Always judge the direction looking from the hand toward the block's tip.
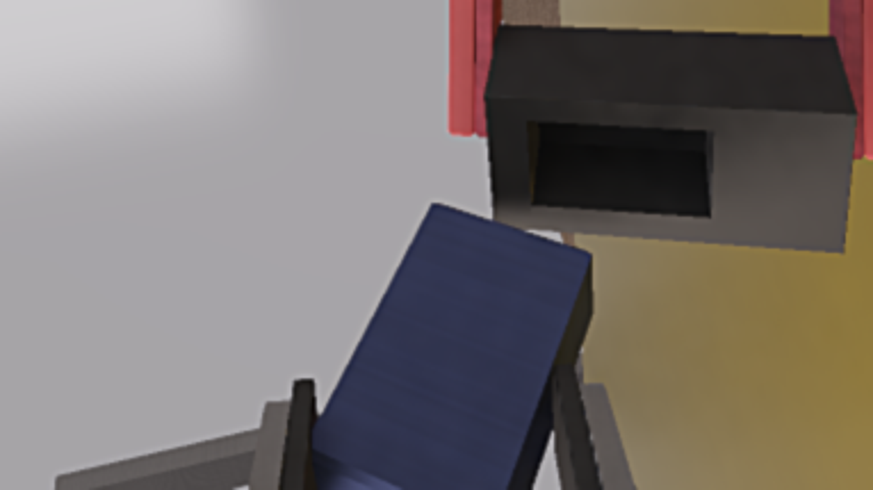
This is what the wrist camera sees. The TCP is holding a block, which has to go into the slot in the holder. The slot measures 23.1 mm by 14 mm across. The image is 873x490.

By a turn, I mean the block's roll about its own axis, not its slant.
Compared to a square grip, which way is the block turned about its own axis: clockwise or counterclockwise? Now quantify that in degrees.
counterclockwise, 5 degrees

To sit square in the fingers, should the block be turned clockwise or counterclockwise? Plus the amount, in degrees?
clockwise, 5 degrees
